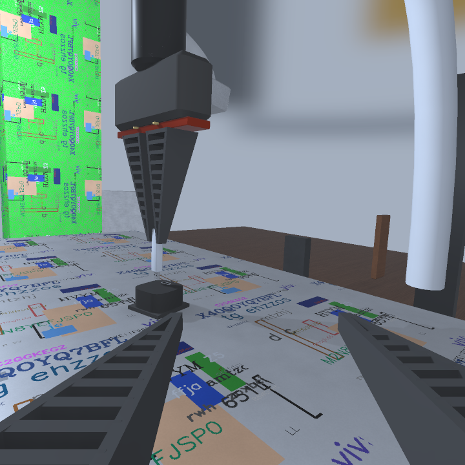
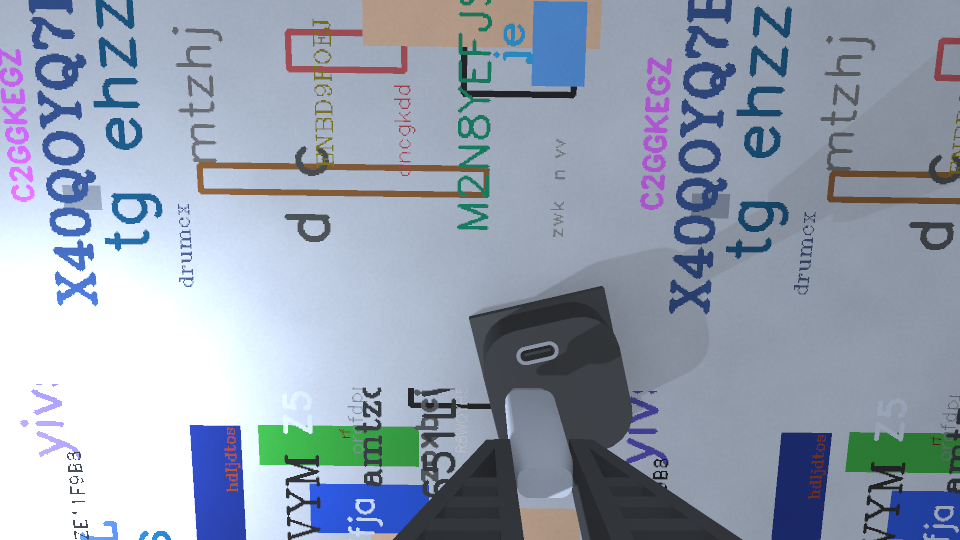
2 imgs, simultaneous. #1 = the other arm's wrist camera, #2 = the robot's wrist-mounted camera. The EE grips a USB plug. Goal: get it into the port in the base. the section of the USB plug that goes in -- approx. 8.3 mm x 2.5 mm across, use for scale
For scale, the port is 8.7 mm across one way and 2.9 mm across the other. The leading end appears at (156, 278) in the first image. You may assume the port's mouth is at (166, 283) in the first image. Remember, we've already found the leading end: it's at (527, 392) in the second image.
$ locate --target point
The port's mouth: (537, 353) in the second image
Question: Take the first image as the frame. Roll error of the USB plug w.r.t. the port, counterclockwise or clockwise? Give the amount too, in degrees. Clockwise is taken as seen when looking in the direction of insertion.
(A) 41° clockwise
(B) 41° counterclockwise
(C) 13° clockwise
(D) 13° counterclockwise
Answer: C
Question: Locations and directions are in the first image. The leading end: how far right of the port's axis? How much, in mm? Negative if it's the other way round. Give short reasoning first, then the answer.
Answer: Leading end at (156, 278), port at (166, 283)
Gap along the axis ≈ 5.2 mm
Pushed straight in, it lands at (156, 283)
Its miss has a component of 9.5 px left
Scale that way ≈ 1.13 px/mm
Offset = 9.5 / 1.13 = 8.4 mm
=> -8.4
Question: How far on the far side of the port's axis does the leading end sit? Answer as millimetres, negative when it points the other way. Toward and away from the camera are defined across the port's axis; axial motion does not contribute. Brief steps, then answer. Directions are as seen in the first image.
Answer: The first image: leading end at (156, 278), port at (166, 283)
The second image: leading end at (527, 392), port at (537, 353)
Let g be the gap along the axis, d the offset away from the first image's camera, and s the offset to the right in the first image
s ≈ -8.4 mm
In the first image it looks 4.3 mm out along the axis: 0.96 g + 0.29 d = 4.3
In the second image it looks 8.4 mm out along the axis: 0.31 g - 0.69 d - 0.65 s = 8.4
Solving: g = 5.1 mm, d = -2.0 mm
=> -2.0
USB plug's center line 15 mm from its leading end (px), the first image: (156, 262)
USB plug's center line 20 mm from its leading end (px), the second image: (534, 425)
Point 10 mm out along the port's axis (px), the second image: (541, 366)
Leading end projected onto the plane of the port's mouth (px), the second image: (526, 385)
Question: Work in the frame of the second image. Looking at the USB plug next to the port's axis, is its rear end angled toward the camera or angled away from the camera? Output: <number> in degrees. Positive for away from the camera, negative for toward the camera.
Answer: 0
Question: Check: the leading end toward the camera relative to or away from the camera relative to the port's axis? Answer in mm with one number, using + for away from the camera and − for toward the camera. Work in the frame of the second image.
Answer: 7.4
